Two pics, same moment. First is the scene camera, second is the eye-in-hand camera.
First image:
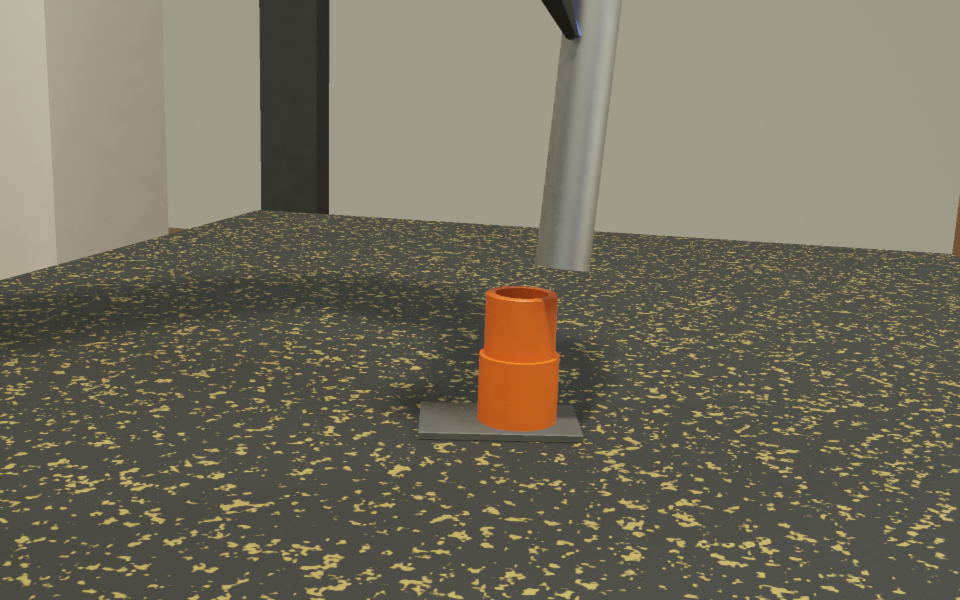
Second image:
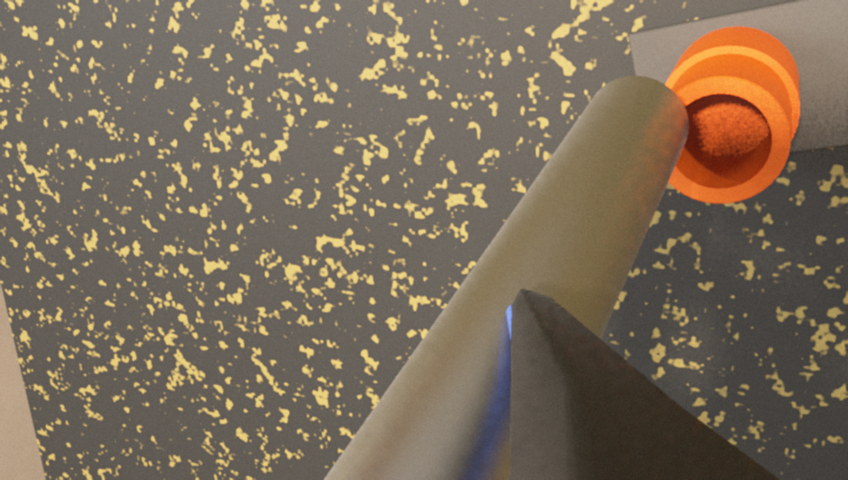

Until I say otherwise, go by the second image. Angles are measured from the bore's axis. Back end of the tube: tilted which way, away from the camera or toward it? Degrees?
Away from the camera, 8°

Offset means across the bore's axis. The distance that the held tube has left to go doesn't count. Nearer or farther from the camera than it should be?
nearer

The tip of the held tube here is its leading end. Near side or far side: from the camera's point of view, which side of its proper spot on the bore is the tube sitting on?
Near side

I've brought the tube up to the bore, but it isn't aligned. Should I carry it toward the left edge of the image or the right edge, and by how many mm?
The right edge, 19 mm

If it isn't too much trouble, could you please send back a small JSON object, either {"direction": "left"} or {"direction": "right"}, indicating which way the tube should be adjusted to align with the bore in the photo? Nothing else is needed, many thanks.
{"direction": "right"}

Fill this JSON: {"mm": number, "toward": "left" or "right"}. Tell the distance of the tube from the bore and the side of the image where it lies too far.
{"mm": 19, "toward": "left"}
